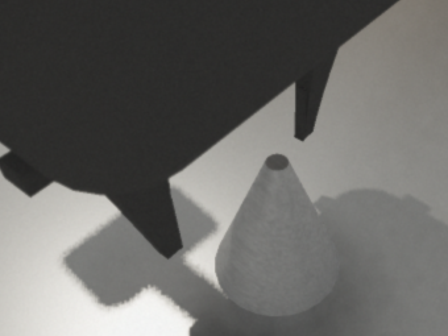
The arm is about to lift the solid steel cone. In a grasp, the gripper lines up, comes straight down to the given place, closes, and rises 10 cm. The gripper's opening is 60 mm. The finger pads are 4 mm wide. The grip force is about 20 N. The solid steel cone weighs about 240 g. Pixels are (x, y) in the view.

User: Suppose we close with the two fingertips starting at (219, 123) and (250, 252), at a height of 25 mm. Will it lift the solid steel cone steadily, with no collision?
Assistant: No
